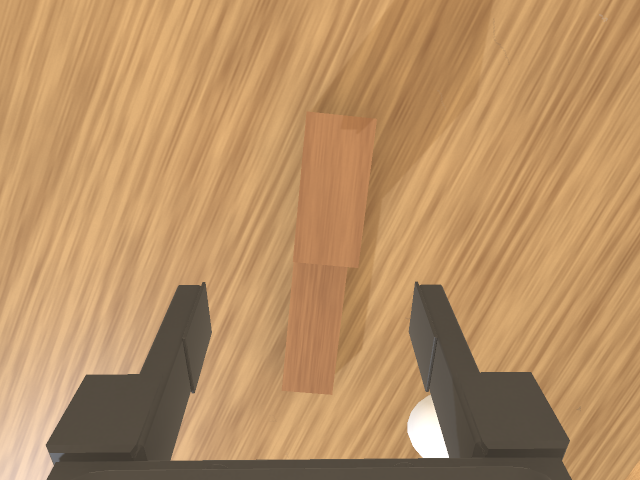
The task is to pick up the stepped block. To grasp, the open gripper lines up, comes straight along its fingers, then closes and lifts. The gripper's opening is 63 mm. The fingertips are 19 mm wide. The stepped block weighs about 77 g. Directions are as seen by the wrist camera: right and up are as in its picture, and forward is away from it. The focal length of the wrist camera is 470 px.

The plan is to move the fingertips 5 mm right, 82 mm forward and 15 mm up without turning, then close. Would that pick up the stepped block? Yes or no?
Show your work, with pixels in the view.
Open fingertips: [259, 251] and [389, 251]
Their height above the table: 20 mm
Way in: clear.
The fingers overlap it by 25 mm from their tips.
Width at the pads: 27 mm
Once gripped, the pads press on it head-on.
Weight: about 77 g
Center of mass: [325, 226]
The pads can hold that.
Answer: Yes

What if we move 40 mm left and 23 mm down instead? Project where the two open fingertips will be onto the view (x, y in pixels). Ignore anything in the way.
[78, 381] and [282, 380]

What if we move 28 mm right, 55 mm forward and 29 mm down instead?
[304, 357] and [451, 357]

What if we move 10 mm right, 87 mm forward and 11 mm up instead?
[269, 259] and [396, 259]

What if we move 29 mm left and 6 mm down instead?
[113, 328] and [317, 327]
